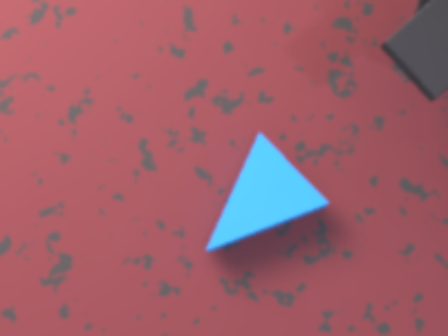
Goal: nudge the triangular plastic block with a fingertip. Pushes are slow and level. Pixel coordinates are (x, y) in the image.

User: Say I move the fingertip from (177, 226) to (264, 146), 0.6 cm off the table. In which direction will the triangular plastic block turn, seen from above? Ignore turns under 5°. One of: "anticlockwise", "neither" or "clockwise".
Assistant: clockwise
